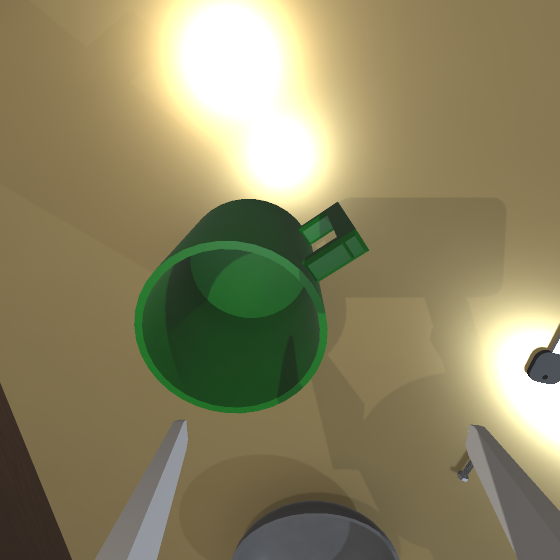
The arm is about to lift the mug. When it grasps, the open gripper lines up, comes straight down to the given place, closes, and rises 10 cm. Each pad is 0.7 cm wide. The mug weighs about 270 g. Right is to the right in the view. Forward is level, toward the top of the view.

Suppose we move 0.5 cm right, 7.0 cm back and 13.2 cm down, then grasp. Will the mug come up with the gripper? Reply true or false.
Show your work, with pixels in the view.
Open fingertips: (256, 370) and (364, 371)
Their height above the table: 5.6 cm
Way in: a finger hits the mug at (243, 413).
Answer: false

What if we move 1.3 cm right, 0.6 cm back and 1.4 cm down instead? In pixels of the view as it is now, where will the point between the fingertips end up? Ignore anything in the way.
(371, 415)

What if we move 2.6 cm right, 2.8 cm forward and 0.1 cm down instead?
(459, 321)

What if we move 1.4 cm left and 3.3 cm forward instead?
(262, 297)
